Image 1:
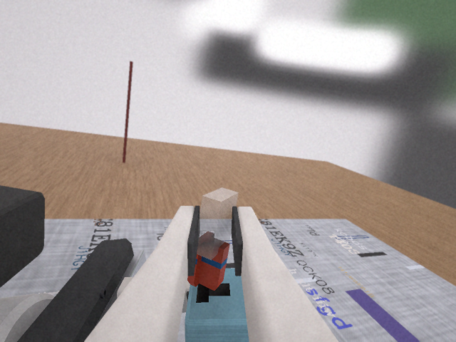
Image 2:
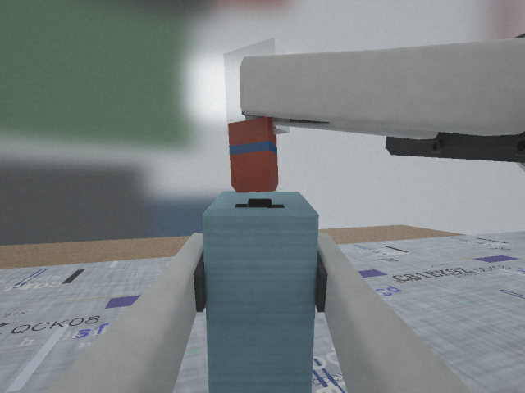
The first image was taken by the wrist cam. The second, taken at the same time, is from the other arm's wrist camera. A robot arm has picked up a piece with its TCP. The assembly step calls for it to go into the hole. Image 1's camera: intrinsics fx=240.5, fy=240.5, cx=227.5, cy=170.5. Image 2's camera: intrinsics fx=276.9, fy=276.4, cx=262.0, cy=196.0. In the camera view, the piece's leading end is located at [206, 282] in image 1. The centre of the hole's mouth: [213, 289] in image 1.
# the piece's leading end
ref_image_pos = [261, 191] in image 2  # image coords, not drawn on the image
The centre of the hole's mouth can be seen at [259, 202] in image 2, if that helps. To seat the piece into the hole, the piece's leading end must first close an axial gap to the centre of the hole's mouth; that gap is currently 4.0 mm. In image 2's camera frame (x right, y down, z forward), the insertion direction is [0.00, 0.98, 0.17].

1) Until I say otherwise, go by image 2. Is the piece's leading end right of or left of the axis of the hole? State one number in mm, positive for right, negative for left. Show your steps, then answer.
Tip at [261, 191], hole at [259, 202]
Gap along the axis ≈ 4.0 mm
Pushed straight in, it lands at [261, 204]
Its miss has a component of 1.5 px right
Scale that way ≈ 3.27 px/mm
Offset = 1.5 / 3.27 = 0.5 mm
Answer: +0.5
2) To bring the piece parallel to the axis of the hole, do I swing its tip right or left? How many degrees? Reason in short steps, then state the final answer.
Tip at [261, 191]
30 mm back along its center line: [256, 89]
If it were straight, that would be at [261, 85]
The difference has a component of 5.0 px left
At about 3.5 px/mm, that's 5.0 / 3.5 = 1.4 mm
Its back end leans asin(1.4 / 30) = 3° that way, so its tip points right
Answer: 3 deg left
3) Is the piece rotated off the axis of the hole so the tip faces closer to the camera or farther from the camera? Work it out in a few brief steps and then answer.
If it were straight, the piece would be seen about 81° from end-on
It's seen about 89° from end-on
Its back end leans 89 - 81 = 8° farther from the camera, so its tip points closer to the camera
Answer: Closer
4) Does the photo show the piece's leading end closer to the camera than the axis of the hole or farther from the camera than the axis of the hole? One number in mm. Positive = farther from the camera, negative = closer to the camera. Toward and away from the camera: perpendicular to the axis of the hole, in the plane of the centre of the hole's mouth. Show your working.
Image 2: tip at [261, 191], hole at [259, 202]
Image 1: tip at [206, 282], hole at [213, 289]
Let g be the gap along the axis, d the offset away from image 2's camera, and s the offset to the right in image 2
s ≈ 0.4 mm
In image 2 it looks 3.3 mm out along the axis: 0.98 g + 0.2 d = 3.3
In image 1 it looks -3.1 mm across the axis (right is positive): 1.0 d + 0.01 s = -3.1
Solving: g = 4.0 mm, d = -3.1 mm
Answer: -3.1
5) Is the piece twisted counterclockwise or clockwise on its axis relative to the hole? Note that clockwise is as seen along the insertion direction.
Clockwise
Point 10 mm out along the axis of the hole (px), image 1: [214, 270]
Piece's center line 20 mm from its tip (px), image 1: [213, 241]
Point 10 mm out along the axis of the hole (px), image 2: [259, 170]
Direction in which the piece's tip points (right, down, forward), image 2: [0.05, 1.00, 0.04]
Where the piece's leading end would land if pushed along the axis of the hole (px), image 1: [206, 290]
